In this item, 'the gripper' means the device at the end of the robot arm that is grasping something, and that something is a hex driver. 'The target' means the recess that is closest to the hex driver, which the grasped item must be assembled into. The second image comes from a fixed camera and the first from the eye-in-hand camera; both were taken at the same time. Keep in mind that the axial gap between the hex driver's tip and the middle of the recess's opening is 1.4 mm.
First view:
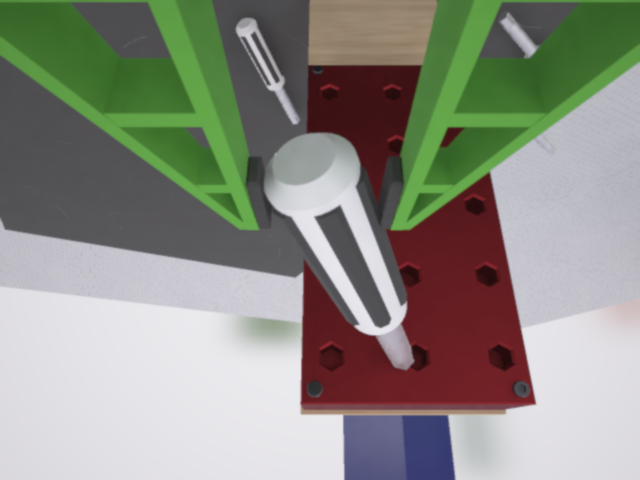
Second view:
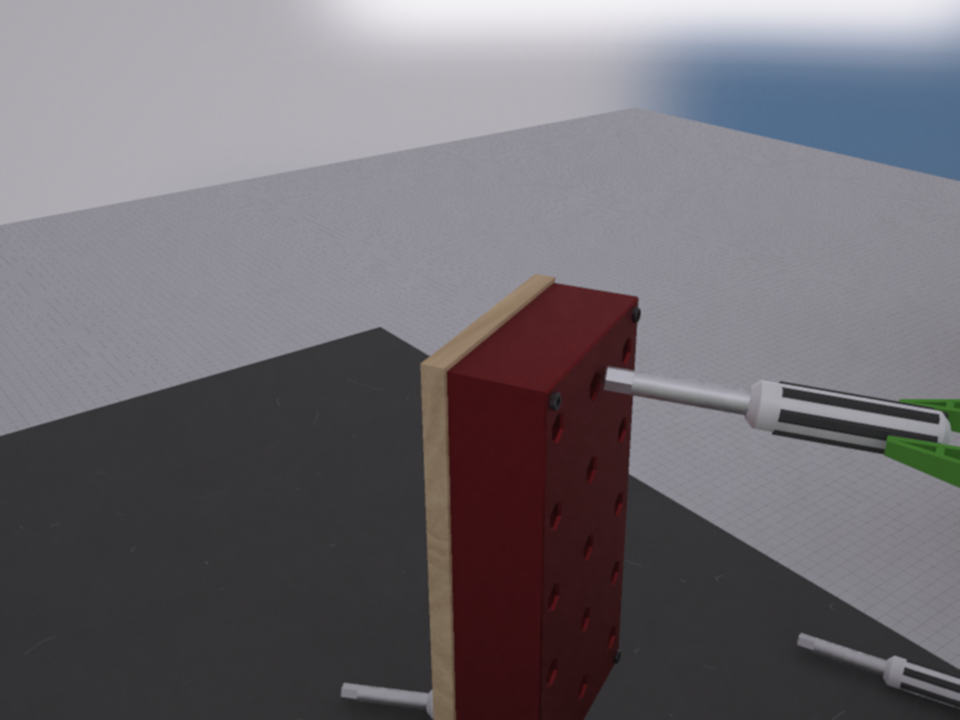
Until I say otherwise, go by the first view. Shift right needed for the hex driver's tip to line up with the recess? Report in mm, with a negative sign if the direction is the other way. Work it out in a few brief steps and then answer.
Leading end at (402, 359), recess at (416, 355)
Gap along the axis ≈ 1.4 mm
Pushed straight in, it lands at (402, 359)
Its miss has a component of 14.7 px left
Scale that way ≈ 2.52 px/mm
Offset = 14.7 / 2.52 = 5.8 mm
Final answer: +5.8
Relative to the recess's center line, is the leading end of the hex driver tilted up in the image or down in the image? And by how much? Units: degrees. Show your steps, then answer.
Leading end at (402, 359)
50 mm back along its center line: (379, 311)
If it were straight, that would be at (431, 329)
The difference has a component of 20.4 px up in the image
At about 3.37 px/mm, that's 20.4 / 3.37 = 6.1 mm
Its tail end leans asin(6.1 / 50) = 7° that way, so its leading end points down in the image
Final answer: 7° down
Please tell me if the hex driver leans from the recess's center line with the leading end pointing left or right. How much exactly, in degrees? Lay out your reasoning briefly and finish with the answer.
Leading end at (402, 359)
50 mm back along its center line: (379, 311)
If it were straight, that would be at (431, 329)
The difference has a component of 49.0 px left
At about 3.4 px/mm, that's 49.0 / 3.4 = 14.4 mm
Its tail end leans asin(14.4 / 50) = 17° that way, so its leading end points right
Final answer: 17° right
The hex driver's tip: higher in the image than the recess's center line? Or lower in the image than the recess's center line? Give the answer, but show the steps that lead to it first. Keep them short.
Leading end at (402, 359), recess at (416, 355)
Gap along the axis ≈ 1.4 mm
Pushed straight in, it lands at (402, 359)
Its miss has a component of 3.6 px down in the image
Scale that way ≈ 2.59 px/mm
Offset = 3.6 / 2.59 = 1.4 mm
Final answer: Lower
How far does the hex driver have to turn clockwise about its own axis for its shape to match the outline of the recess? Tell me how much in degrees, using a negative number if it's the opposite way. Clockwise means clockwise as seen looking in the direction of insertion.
+12
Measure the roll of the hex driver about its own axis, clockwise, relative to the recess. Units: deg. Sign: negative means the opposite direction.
-12
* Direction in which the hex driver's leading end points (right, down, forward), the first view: [0.29, 0.52, 0.81]
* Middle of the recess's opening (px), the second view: (594, 386)
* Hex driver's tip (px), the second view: (604, 377)
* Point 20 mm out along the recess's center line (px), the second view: (648, 397)
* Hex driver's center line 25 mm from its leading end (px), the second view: (673, 389)
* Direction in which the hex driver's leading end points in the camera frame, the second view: [-0.98, -0.17, 0.11]
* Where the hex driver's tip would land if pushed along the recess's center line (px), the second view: (600, 376)
